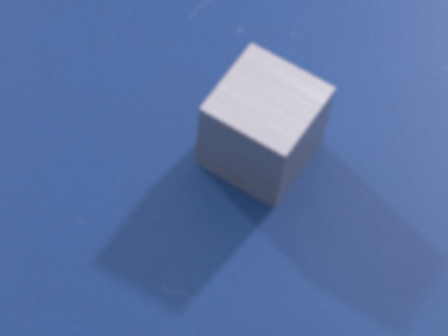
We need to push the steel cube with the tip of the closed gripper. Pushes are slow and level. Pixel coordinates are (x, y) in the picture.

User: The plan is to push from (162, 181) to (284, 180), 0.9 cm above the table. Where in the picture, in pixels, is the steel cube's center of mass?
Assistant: (263, 125)

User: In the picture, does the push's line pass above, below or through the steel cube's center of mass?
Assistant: Below it

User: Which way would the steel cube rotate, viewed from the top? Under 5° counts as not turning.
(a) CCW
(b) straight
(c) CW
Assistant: a
